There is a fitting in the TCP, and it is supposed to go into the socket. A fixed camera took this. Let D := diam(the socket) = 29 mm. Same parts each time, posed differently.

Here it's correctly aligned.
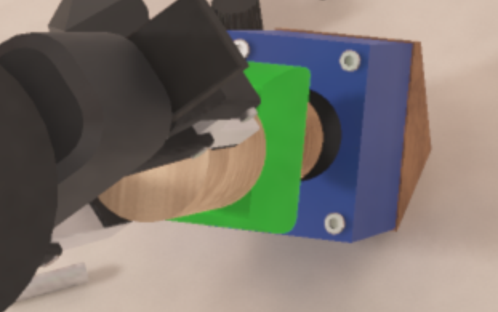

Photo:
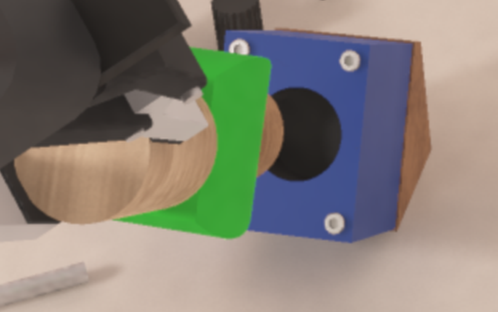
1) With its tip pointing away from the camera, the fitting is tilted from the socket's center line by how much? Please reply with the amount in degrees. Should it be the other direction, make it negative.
0
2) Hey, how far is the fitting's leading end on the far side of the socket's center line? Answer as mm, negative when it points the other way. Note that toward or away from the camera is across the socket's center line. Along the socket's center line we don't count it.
-6.4
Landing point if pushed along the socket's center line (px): [314, 120]

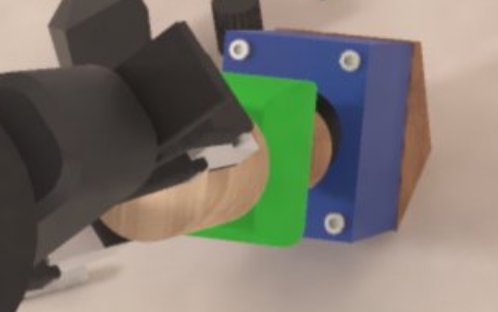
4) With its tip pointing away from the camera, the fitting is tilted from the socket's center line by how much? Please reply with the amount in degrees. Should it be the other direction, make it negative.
-2
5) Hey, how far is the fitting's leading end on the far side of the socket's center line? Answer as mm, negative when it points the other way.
-1.1
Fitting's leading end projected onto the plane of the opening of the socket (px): [301, 144]

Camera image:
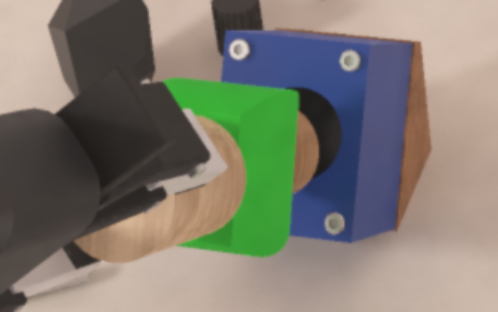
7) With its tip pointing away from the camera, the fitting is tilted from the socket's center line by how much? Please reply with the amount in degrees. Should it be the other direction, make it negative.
-5
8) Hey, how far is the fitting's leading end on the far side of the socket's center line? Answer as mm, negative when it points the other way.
2.6
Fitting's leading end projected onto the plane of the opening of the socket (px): [290, 147]

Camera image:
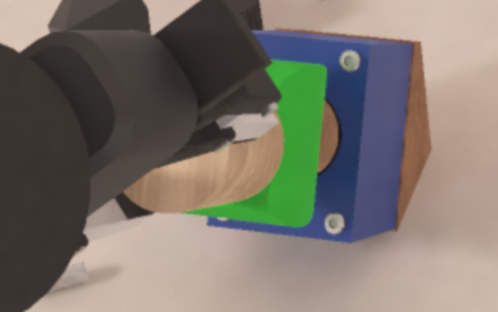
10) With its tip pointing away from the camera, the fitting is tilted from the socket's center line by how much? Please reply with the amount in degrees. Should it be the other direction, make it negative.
0
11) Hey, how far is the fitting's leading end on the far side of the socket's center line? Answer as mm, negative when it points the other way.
0.0
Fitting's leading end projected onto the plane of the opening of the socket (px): [296, 133]

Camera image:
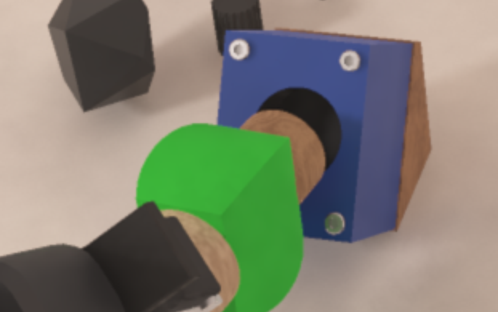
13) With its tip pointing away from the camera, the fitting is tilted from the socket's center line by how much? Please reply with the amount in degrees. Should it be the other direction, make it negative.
-17
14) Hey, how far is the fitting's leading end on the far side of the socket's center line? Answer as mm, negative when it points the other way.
1.8
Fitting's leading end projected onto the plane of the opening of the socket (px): [292, 147]

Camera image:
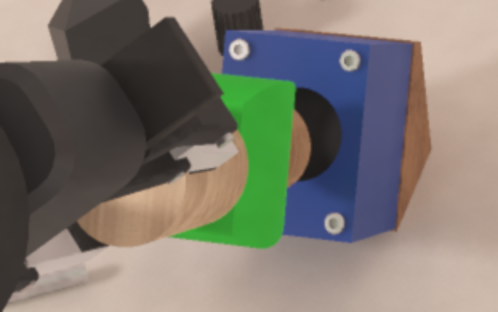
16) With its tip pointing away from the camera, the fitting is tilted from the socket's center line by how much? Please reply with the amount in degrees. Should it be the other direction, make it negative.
-2
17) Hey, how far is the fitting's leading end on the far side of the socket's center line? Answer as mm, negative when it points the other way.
3.6
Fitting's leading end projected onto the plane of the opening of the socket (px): [286, 142]

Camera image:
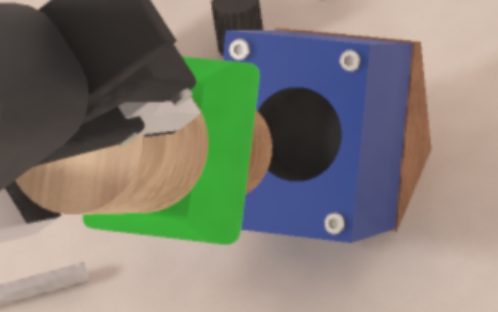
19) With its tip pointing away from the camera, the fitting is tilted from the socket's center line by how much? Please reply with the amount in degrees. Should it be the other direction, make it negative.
1
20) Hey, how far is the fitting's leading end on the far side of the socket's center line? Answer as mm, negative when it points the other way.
-2.2
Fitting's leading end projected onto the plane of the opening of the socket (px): [303, 137]
